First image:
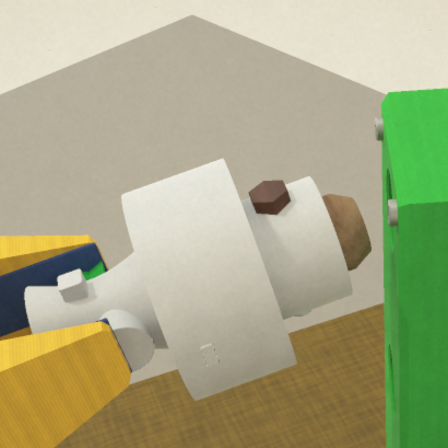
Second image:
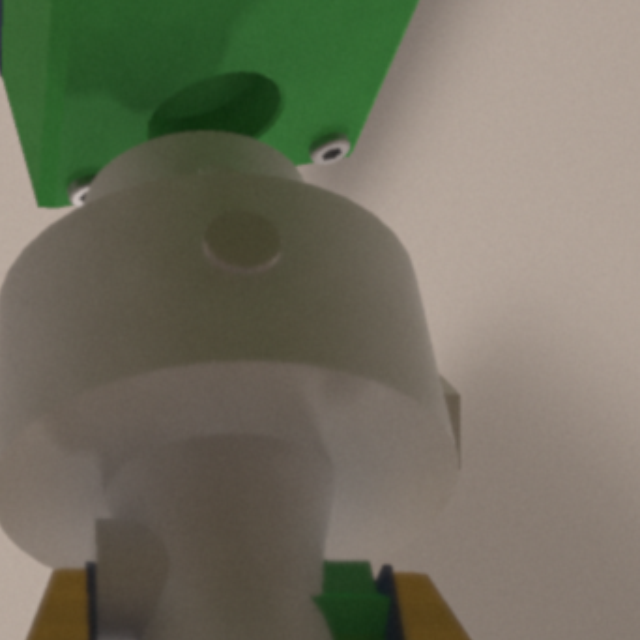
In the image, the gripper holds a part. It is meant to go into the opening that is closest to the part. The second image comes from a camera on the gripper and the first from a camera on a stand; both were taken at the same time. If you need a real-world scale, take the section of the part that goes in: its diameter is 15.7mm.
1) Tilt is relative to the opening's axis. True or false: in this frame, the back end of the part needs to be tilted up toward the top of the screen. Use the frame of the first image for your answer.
True

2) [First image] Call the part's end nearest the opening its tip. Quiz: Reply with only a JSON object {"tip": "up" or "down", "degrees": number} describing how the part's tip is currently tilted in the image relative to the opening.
{"tip": "up", "degrees": 16}

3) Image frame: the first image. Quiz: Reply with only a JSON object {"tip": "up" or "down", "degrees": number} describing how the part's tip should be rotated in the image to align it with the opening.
{"tip": "down", "degrees": 16}

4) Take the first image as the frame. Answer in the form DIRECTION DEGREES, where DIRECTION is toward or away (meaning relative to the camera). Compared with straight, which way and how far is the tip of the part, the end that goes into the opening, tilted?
away 6

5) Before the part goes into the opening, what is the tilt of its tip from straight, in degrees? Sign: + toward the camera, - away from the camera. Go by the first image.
-6°

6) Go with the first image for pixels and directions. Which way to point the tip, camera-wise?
Toward the camera.

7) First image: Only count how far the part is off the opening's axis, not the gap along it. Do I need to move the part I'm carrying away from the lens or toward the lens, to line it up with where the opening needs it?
I need to move it away from the lens.

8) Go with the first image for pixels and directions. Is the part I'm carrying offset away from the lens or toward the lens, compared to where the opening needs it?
It's offset toward the lens.

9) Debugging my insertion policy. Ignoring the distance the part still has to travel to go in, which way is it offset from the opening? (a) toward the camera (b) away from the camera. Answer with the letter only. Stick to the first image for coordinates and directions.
a

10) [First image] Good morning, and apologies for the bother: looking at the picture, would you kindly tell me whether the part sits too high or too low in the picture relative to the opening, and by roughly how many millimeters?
Too low, by 2.5 mm

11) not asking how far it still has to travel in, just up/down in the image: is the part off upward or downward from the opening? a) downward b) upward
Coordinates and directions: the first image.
a
